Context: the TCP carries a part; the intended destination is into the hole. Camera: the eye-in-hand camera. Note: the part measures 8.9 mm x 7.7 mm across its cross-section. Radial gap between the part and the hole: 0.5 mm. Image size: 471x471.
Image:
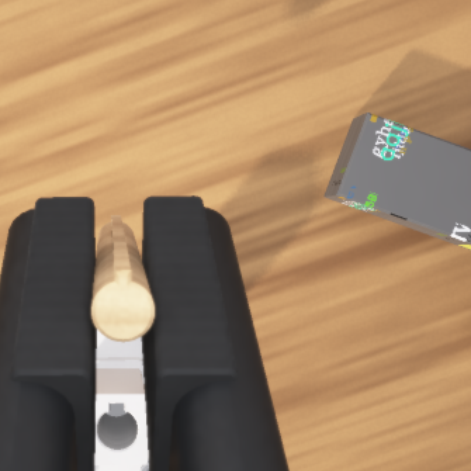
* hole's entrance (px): (117, 429)
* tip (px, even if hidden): (116, 239)
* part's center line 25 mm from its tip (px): (118, 259)
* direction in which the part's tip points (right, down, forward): [0.02, -0.16, 0.99]
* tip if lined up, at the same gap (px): (117, 431)
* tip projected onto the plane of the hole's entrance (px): (116, 238)
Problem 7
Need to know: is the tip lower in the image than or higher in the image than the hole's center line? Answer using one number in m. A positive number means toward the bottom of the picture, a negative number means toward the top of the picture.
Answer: -0.0403
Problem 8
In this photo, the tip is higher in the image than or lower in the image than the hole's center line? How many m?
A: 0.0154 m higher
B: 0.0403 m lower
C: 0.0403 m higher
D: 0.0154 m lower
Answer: C
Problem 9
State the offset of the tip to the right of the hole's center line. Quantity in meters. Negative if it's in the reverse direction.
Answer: -0.0004
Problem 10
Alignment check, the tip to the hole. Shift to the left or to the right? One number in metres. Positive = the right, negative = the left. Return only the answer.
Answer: 0.0004
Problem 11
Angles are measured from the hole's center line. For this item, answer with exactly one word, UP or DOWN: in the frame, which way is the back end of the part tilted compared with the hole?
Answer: DOWN
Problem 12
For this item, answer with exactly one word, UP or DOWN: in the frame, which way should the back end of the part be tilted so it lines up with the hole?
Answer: UP
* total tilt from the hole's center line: 7 deg
